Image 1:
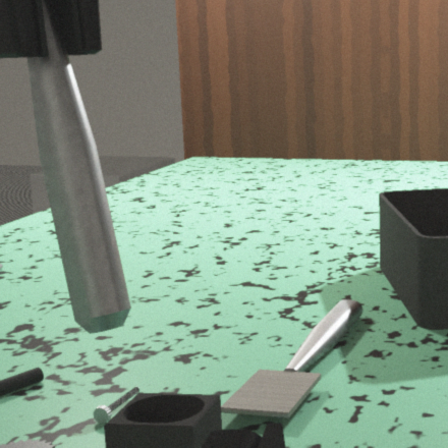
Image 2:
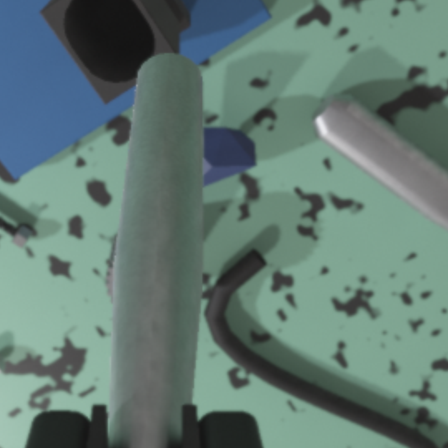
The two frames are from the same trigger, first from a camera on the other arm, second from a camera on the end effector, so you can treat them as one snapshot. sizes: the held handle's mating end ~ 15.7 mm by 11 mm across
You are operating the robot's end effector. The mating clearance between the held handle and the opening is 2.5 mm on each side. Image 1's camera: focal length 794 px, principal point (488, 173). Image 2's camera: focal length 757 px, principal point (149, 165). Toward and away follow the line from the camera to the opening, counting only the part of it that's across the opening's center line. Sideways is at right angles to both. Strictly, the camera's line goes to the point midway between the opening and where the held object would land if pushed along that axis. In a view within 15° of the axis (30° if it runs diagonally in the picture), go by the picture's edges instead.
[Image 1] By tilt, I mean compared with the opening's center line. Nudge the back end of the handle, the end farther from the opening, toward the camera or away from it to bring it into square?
Toward the camera
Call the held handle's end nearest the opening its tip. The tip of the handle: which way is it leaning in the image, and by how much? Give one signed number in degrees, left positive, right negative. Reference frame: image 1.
-7°
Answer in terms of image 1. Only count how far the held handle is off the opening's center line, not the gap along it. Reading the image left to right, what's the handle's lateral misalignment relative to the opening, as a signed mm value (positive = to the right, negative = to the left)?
-12.4 mm
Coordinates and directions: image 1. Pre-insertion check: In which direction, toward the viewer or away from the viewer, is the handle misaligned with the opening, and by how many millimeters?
Toward the viewer, 4.1 mm
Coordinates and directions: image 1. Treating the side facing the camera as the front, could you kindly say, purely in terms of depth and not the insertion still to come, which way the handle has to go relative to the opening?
Toward the back
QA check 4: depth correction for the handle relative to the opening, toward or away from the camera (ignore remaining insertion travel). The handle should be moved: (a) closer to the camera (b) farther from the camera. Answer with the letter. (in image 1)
b
